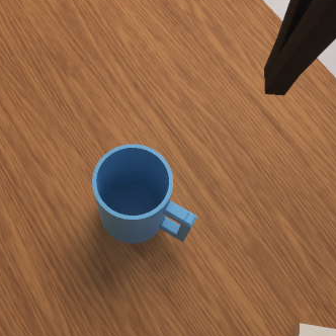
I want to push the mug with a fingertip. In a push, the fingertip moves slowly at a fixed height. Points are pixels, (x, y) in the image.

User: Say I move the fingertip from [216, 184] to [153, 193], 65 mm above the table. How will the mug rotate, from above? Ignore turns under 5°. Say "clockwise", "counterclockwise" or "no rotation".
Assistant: no rotation
